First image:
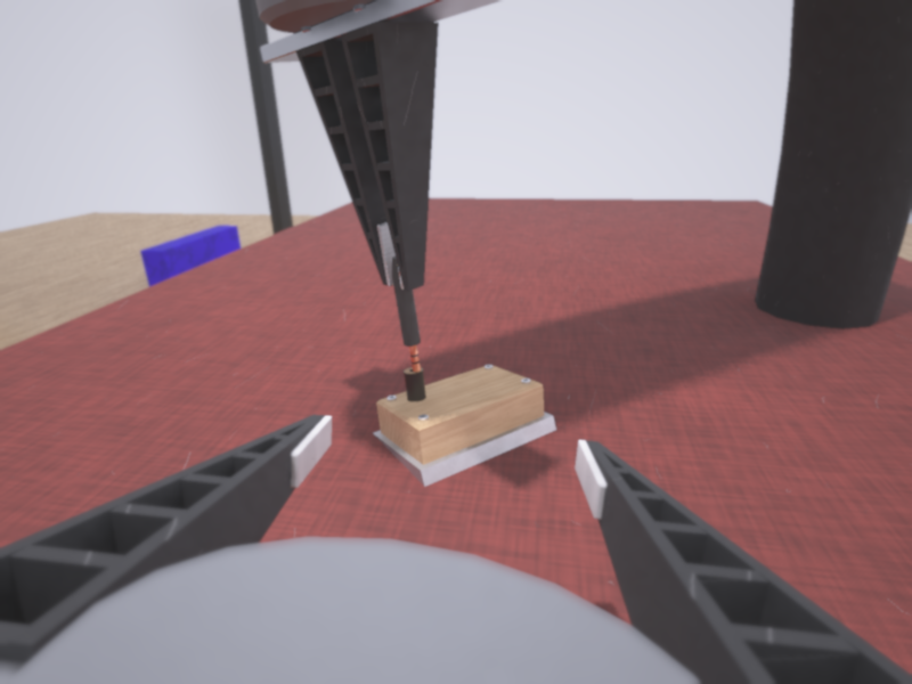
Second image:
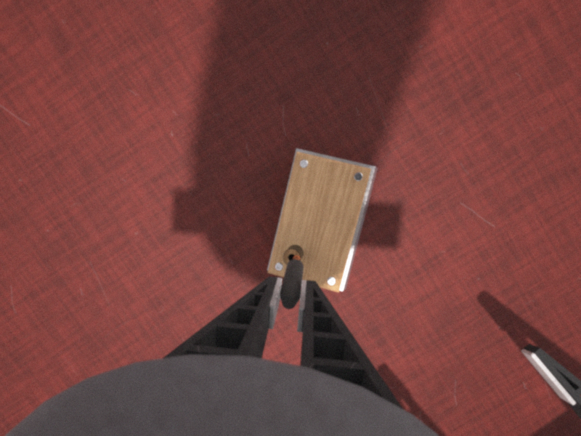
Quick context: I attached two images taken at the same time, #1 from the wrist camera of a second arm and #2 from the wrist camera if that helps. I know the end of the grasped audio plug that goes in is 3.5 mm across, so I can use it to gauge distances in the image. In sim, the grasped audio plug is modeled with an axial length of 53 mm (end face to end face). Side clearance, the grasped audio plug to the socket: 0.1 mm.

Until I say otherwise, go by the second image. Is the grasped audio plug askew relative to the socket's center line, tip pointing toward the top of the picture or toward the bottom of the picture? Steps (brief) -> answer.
Tip at (296, 258)
50 mm back along its center line: (289, 299)
If it were straight, that would be at (279, 283)
The difference has a component of 15.5 px toward the bottom of the picture
At about 2.73 px/mm, that's 15.5 / 2.73 = 5.7 mm
Its rear end leans asin(5.7 / 50) = 7° that way, so its tip points toward the top of the picture
Answer: up
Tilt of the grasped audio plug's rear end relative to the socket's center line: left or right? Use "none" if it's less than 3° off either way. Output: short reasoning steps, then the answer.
Tip at (296, 258)
50 mm back along its center line: (289, 299)
If it were straight, that would be at (279, 283)
The difference has a component of 9.6 px right
At about 2.75 px/mm, that's 9.6 / 2.75 = 3.5 mm
Its rear end leans asin(3.5 / 50) = 4° that way, so its tip points left
Answer: right
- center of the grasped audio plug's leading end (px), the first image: (416, 370)
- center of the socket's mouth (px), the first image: (413, 370)
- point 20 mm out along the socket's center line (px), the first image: (408, 328)
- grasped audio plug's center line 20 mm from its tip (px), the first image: (410, 330)
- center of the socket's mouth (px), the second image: (291, 257)
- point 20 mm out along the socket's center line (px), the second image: (285, 265)
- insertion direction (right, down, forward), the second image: [0.14, -0.07, 0.99]
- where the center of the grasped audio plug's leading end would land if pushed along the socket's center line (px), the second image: (296, 258)
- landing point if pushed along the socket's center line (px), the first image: (416, 371)
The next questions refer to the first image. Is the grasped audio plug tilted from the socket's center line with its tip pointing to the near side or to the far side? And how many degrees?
7° to the far side
